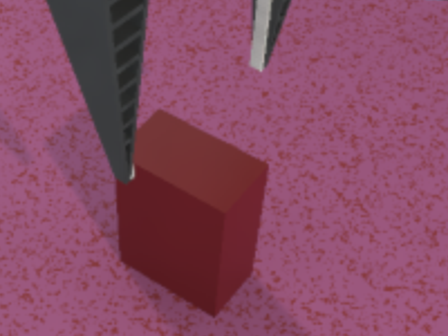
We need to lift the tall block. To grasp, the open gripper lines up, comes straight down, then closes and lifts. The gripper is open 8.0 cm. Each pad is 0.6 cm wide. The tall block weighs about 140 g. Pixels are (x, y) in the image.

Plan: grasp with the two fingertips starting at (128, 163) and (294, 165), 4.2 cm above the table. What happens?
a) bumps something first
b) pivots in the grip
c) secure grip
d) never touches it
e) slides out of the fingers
e
